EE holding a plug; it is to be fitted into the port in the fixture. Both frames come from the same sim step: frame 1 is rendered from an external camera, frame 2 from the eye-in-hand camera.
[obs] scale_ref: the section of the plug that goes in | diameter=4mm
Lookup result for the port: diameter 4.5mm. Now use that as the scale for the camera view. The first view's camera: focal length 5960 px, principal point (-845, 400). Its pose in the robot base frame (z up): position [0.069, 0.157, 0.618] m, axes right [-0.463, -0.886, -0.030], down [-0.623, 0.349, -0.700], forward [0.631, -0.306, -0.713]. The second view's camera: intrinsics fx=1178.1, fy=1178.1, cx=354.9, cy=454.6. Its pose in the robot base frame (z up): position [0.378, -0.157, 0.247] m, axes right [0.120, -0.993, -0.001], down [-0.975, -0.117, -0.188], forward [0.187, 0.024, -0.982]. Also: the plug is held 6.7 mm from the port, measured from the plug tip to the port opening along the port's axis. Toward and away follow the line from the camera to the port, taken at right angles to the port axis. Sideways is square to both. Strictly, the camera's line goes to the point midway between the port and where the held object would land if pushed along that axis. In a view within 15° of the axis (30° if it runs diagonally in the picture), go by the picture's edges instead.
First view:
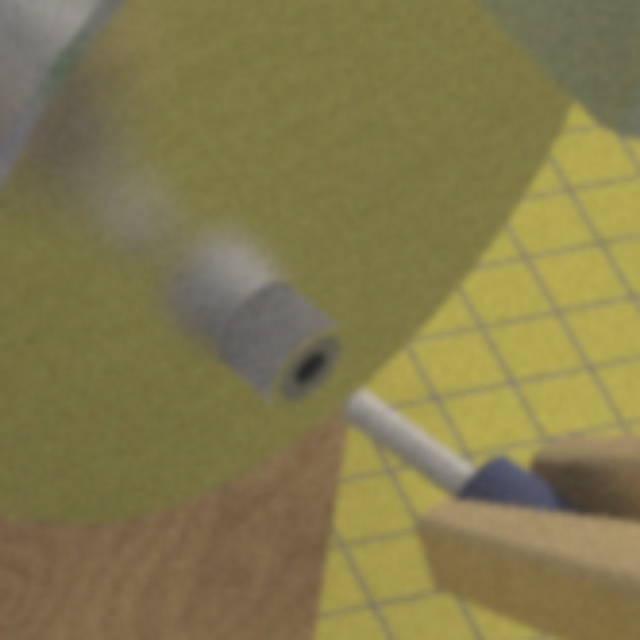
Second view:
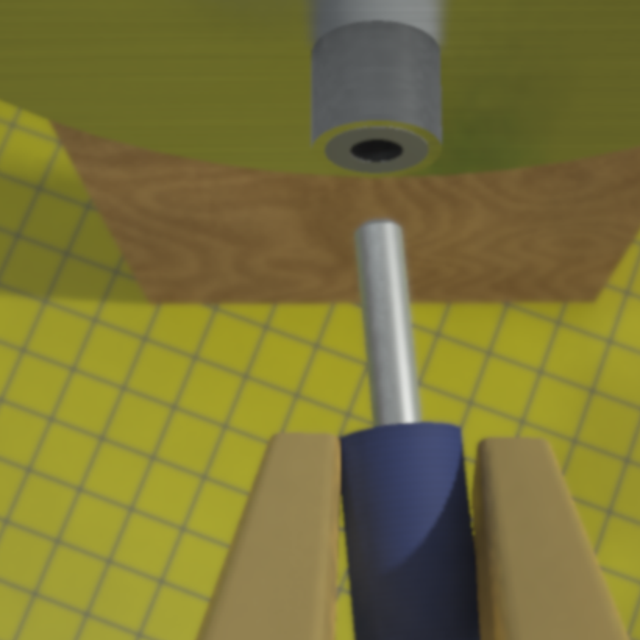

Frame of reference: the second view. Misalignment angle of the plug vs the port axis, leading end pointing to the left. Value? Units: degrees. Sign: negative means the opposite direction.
5
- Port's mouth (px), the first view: (309, 368)
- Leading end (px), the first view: (351, 403)
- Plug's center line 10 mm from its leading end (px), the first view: (421, 453)
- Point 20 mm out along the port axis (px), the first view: (437, 475)
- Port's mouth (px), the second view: (376, 150)
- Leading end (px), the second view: (377, 225)
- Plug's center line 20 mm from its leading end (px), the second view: (401, 460)
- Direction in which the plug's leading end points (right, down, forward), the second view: [-0.09, -0.98, 0.19]
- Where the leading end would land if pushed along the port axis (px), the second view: (376, 150)
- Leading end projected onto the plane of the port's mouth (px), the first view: (309, 368)
